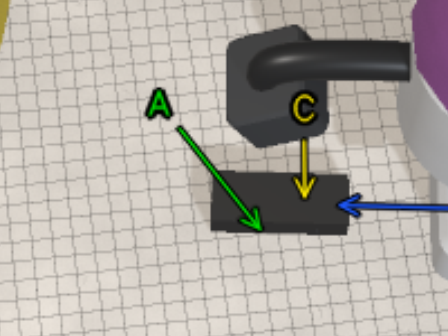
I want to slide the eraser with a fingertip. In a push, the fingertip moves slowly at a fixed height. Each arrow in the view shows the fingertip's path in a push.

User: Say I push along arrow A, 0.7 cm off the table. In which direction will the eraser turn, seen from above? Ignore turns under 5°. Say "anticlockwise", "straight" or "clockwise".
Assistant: anticlockwise

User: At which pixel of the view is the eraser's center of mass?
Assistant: [279, 203]

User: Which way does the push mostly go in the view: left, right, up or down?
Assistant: down

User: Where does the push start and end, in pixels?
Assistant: From [179, 128] to [259, 228]
